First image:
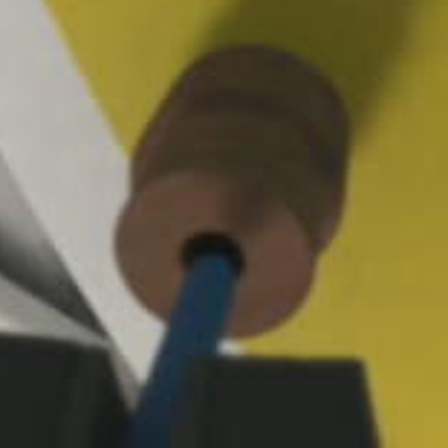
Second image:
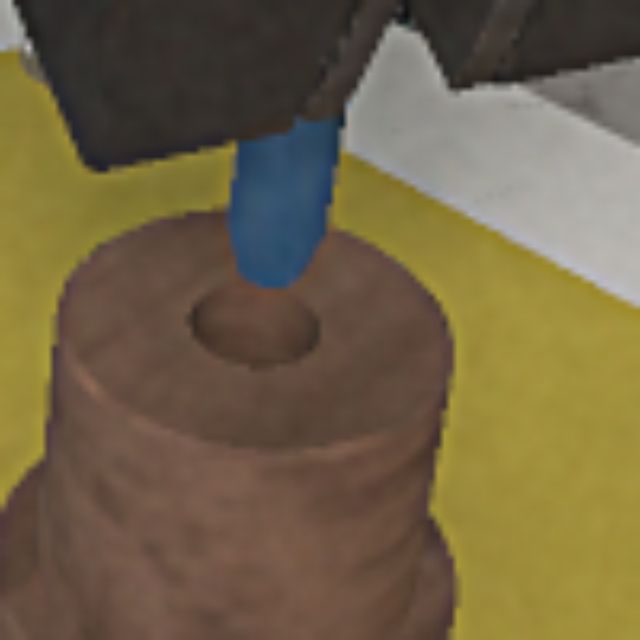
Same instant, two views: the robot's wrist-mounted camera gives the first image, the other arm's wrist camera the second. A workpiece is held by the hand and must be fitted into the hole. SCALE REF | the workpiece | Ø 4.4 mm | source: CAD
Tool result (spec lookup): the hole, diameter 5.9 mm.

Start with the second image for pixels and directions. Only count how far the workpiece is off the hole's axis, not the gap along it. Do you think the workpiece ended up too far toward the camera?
No
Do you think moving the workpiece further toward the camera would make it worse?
No
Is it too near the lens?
No
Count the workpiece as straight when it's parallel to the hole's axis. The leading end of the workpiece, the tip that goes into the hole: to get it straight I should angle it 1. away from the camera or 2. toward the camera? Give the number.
2
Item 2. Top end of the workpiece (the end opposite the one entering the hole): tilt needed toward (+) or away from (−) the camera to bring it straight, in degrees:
-4.0°
